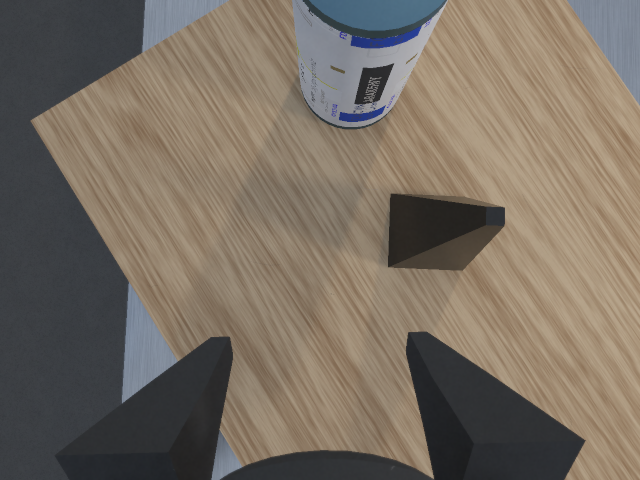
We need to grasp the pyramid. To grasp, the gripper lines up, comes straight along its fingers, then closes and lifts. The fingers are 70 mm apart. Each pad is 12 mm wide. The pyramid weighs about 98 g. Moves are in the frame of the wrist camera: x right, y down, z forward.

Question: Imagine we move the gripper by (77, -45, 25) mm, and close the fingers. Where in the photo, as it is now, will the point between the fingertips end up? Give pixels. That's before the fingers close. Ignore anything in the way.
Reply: (482, 232)

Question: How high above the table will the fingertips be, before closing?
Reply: 85 mm

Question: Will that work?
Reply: Yes

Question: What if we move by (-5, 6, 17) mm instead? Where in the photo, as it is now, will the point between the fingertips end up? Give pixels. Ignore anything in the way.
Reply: (309, 345)

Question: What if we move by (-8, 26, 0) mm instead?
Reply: (298, 408)

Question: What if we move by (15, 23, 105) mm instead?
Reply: (340, 331)

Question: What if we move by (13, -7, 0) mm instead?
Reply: (353, 326)

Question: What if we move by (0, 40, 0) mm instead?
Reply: (319, 444)

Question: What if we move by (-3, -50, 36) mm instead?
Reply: (314, 222)
